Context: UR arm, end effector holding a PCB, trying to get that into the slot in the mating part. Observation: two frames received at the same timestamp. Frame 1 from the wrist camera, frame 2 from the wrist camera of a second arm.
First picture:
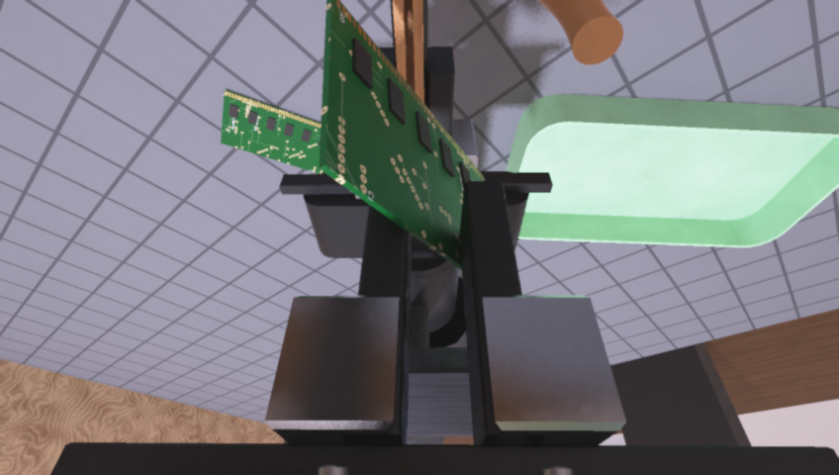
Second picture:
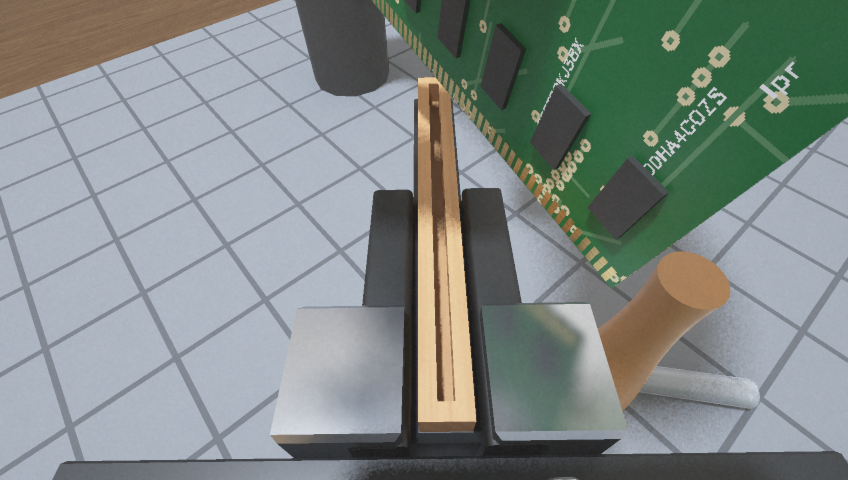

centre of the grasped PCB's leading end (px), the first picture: x=425, y=108
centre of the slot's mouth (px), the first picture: x=411, y=96
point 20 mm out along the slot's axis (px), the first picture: x=409, y=129
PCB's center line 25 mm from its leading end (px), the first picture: x=433, y=169
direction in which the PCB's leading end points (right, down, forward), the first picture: [-0.09, -0.86, 0.49]
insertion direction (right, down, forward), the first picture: [0.01, -0.77, 0.63]
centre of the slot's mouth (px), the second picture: x=438, y=196
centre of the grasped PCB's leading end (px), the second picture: x=463, y=106
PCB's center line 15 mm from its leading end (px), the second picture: x=477, y=40
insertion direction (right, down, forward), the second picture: [0.02, 0.60, 0.80]
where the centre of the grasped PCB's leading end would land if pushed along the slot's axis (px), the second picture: x=458, y=174
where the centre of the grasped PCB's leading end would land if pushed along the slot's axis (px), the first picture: x=425, y=77

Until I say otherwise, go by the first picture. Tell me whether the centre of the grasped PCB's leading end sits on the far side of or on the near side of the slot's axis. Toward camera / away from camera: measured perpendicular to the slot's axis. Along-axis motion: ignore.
near side

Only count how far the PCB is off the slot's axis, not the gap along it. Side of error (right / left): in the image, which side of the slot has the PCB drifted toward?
Right

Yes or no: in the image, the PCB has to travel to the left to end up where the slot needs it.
Yes

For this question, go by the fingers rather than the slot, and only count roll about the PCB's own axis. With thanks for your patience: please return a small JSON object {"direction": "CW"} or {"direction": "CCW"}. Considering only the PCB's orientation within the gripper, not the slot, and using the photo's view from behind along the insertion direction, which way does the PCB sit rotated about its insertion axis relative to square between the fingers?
{"direction": "CCW"}

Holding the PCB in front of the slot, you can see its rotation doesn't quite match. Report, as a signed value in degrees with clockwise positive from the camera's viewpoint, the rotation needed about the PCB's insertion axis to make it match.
+31 degrees

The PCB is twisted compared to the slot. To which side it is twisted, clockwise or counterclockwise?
Counterclockwise

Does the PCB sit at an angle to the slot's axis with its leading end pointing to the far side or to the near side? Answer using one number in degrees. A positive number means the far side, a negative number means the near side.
-10

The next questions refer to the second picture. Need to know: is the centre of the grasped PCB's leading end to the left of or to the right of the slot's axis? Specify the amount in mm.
5 mm right
